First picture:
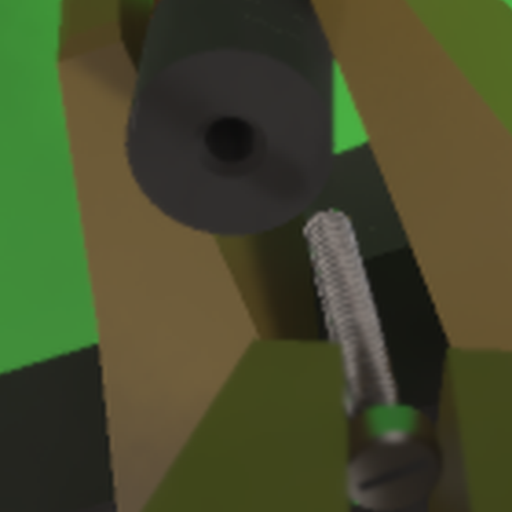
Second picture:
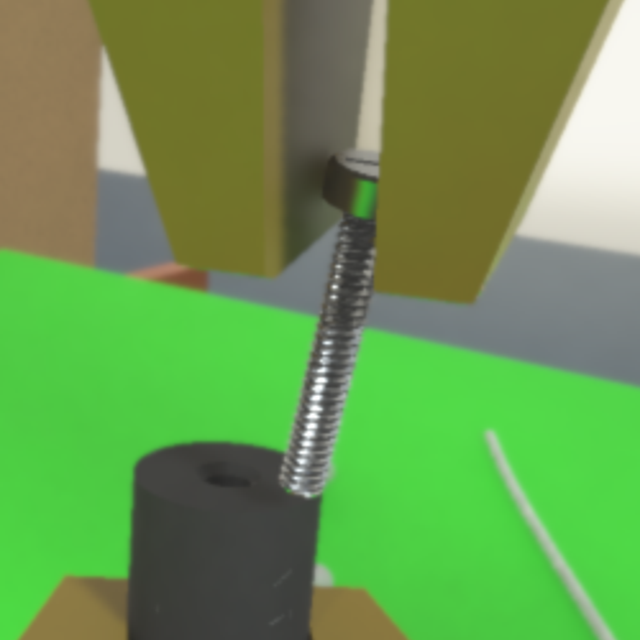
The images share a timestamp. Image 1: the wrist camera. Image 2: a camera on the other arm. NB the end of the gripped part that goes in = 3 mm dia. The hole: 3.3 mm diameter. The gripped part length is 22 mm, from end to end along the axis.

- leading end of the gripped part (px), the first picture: (327, 227)
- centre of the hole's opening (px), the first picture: (230, 144)
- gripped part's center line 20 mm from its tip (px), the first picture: (386, 453)
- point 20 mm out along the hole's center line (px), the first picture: (213, 321)
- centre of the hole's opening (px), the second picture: (228, 474)
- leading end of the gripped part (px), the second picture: (301, 485)
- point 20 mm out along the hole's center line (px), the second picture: (248, 188)
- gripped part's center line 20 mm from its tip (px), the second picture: (373, 191)
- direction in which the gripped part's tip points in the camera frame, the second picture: [-0.15, 0.87, 0.47]
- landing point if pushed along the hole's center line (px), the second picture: (298, 515)
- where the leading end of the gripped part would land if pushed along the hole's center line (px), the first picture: (327, 210)

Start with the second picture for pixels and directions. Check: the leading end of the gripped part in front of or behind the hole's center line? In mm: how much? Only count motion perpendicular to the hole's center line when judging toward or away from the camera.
in front, 6.1 mm

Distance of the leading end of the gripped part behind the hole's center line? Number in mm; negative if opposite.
-6.1

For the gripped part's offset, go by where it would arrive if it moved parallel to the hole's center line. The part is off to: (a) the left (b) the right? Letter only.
b

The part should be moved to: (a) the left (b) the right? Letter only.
a

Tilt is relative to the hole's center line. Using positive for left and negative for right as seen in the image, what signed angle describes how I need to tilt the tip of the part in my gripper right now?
-7°

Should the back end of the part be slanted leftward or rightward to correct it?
It should be slanted leftward.

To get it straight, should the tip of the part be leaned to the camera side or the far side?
Lean it 9° to the camera side.

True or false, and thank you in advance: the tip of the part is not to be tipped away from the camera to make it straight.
True

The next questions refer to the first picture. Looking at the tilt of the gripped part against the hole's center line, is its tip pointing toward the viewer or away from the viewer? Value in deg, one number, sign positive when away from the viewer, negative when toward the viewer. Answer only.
-7

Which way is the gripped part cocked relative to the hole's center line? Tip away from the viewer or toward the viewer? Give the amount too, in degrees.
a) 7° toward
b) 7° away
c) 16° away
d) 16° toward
a
